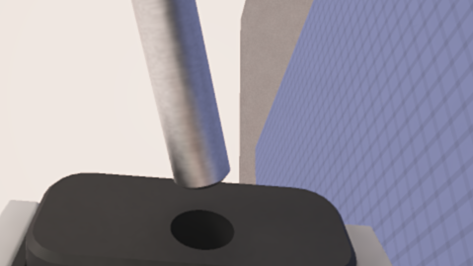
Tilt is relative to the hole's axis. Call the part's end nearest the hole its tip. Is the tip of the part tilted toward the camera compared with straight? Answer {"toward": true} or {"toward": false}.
{"toward": true}

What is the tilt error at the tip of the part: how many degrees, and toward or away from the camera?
6° toward the camera

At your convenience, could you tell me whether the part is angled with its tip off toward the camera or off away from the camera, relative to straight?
Toward

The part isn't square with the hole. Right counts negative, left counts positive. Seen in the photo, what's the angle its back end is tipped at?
17°

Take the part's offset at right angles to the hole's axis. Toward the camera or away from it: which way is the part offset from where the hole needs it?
Away

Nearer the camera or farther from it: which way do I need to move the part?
Nearer the camera.

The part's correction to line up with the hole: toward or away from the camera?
Toward
